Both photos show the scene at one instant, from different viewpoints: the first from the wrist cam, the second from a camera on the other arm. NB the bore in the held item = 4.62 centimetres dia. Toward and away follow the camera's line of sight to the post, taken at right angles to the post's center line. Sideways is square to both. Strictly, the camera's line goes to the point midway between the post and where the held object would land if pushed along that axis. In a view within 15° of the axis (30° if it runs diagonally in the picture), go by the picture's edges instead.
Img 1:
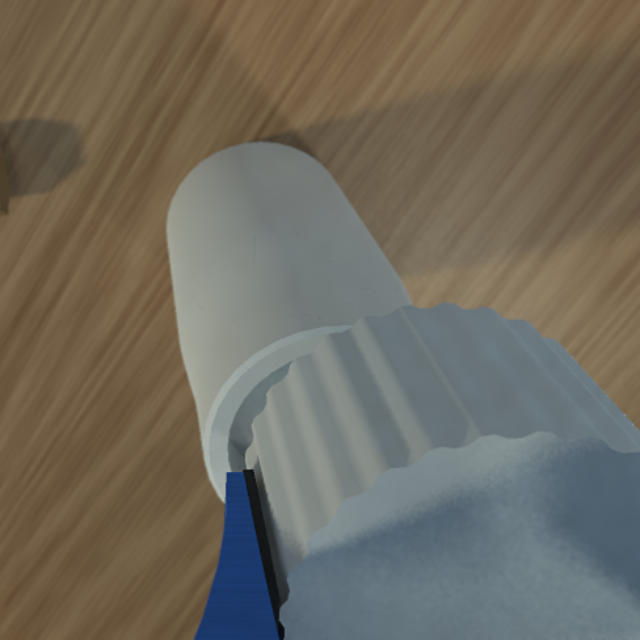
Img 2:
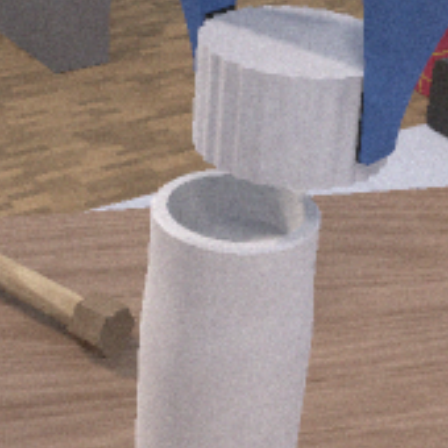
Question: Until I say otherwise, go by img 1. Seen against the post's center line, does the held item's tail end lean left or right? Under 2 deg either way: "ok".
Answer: ok
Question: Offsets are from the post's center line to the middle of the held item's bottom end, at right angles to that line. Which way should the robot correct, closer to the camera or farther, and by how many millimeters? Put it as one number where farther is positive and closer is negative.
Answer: +7.1 mm
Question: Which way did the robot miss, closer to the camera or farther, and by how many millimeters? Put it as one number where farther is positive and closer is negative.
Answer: -7.1 mm
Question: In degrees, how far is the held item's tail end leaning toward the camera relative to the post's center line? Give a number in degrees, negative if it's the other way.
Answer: 0.0
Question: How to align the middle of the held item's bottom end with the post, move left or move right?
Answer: left
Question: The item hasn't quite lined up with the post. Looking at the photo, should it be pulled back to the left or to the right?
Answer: It should be pulled back to the left.
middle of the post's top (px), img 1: x=336, y=445
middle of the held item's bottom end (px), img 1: x=421, y=459
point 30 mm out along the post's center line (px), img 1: x=386, y=579
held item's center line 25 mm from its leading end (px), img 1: x=487, y=591
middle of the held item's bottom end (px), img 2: x=290, y=143
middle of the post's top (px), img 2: x=236, y=206
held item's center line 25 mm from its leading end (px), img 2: x=299, y=54
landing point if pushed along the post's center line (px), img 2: x=284, y=204
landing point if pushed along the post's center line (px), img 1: x=386, y=389
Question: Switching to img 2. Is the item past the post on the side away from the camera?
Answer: Yes
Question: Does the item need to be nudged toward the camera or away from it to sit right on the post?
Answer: Toward it
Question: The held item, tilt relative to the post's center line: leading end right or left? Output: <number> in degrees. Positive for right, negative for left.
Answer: 0.0
